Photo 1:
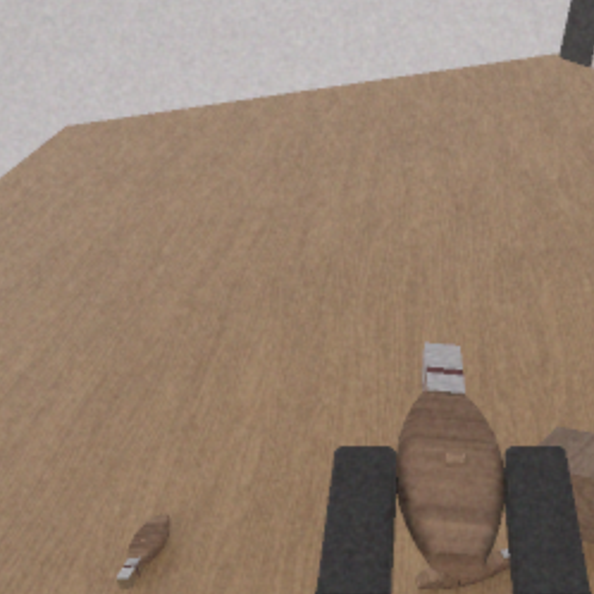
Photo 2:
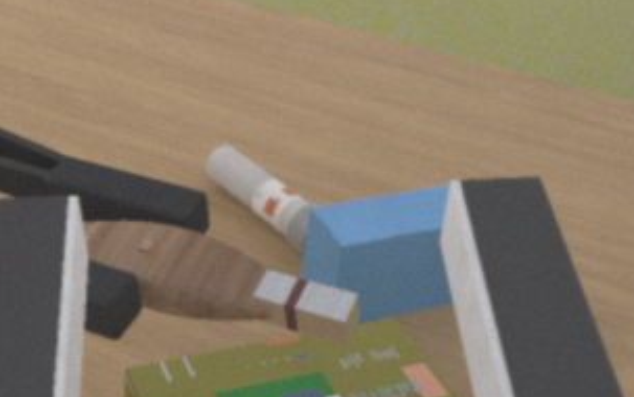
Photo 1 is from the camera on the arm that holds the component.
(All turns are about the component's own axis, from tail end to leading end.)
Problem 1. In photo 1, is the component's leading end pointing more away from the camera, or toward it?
away
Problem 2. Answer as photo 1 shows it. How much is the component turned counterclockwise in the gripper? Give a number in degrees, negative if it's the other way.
-7
